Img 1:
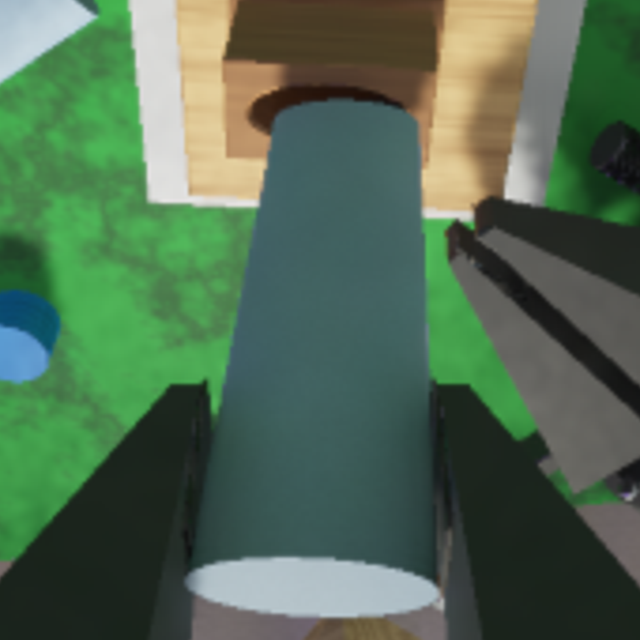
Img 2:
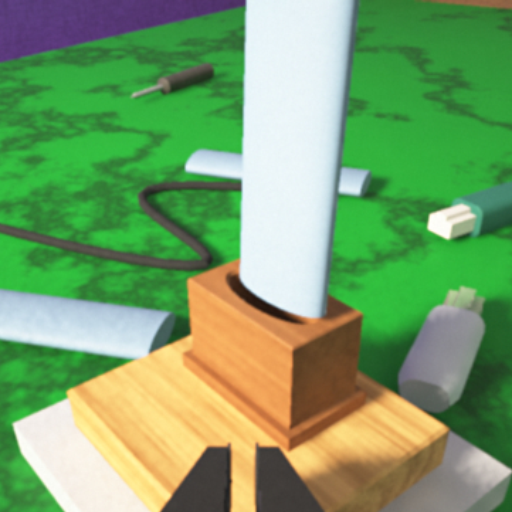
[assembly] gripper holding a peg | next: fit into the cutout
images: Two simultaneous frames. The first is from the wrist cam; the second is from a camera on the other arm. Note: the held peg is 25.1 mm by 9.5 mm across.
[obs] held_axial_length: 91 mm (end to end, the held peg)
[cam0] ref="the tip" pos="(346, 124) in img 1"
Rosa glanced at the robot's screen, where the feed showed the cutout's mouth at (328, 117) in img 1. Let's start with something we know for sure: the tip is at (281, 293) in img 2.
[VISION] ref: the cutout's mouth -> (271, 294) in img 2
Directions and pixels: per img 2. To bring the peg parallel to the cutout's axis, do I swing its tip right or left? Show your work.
Tip at (281, 293)
50 mm back along its center line: (296, 44)
If it were straight, that would be at (286, 46)
The difference has a component of 10.0 px right
At about 5.74 px/mm, that's 10.0 / 5.74 = 1.7 mm
Its back end leans asin(1.7 / 50) = 2° that way, so its tip points left
So: right
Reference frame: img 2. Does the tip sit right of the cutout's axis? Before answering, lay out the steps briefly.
Tip at (281, 293), cutout at (271, 294)
Gap along the axis ≈ 1.9 mm
Pushed straight in, it lands at (281, 300)
Its miss has a component of 9.4 px right
Scale that way ≈ 4.51 px/mm
Offset = 9.4 / 4.51 = 2.1 mm
So: yes
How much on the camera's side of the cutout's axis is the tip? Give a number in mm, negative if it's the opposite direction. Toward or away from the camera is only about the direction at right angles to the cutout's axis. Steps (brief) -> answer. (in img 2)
Img 2: tip at (281, 293), cutout at (271, 294)
Img 1: tip at (346, 124), cutout at (328, 117)
Let g be the gap along the axis, d the offset away from img 2's camera, and s the offset to the right in img 2
s ≈ 2.1 mm
In img 2 it looks 0.3 mm out along the axis: 0.85 g + 0.52 d = 0.3
In img 1 it looks 1.0 mm out along the axis: 0.54 g - 0.53 d - 0.65 s = 1.0
Solving: g = 1.9 mm, d = -2.5 mm
So: +2.5
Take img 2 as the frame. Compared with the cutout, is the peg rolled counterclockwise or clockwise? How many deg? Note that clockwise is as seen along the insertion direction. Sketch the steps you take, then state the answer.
Across its tip, its midline runs from (244, 272) to (321, 316)
Matched to the cutout, that would run from (246, 272) to (320, 316)
So it's rolled about 2° counterclockwise
So: counterclockwise, 2 degrees
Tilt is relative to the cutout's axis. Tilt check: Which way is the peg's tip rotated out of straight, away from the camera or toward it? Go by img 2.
The tip is rotated 2° toward the camera.
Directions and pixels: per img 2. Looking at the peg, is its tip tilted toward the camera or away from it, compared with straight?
toward
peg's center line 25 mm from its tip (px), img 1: (340, 207)
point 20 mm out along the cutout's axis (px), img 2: (272, 211)
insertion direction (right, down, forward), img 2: [0.01, 0.81, 0.58]
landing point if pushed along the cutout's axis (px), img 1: (346, 118)
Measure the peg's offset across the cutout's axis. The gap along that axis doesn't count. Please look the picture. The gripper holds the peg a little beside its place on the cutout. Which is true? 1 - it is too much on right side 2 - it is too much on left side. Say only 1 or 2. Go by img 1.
1
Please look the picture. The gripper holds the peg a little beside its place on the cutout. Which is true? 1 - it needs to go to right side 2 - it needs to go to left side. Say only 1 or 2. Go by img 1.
2
